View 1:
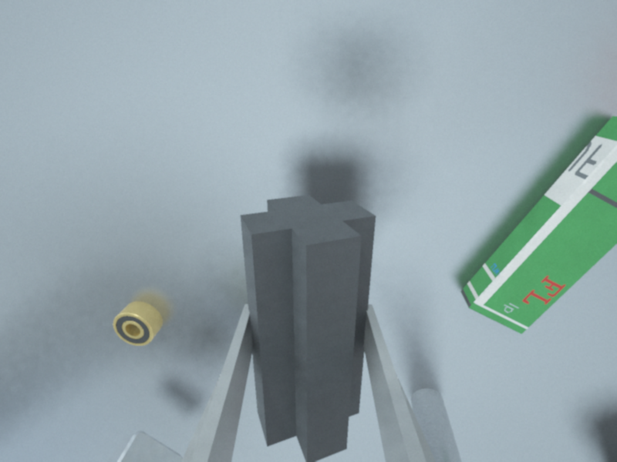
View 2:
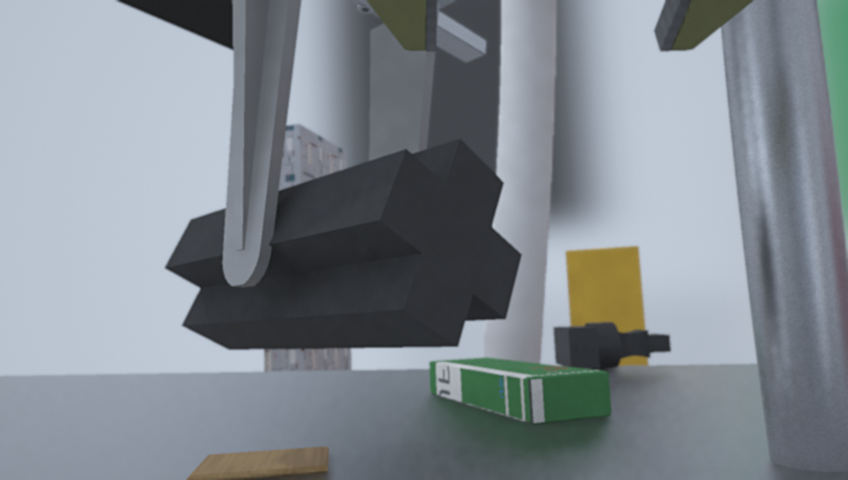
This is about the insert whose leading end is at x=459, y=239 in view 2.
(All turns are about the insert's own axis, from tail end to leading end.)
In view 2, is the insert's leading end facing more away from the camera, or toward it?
Toward
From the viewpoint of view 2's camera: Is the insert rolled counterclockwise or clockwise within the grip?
Clockwise
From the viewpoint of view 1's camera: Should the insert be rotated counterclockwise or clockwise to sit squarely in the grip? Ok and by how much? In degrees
Clockwise, 21°
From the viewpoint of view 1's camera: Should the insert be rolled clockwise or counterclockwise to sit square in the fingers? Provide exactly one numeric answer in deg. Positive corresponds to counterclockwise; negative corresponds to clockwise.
-21
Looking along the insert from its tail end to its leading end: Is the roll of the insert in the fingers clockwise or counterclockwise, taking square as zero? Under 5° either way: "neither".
Counterclockwise
